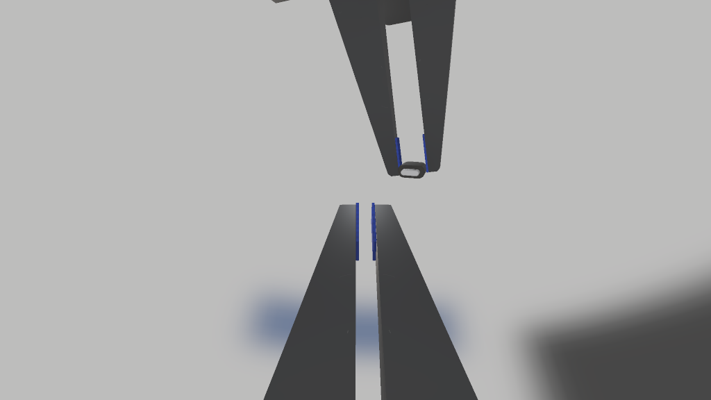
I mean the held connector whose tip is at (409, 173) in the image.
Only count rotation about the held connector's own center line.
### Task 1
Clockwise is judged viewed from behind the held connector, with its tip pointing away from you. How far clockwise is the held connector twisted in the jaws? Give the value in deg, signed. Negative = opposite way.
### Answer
-10
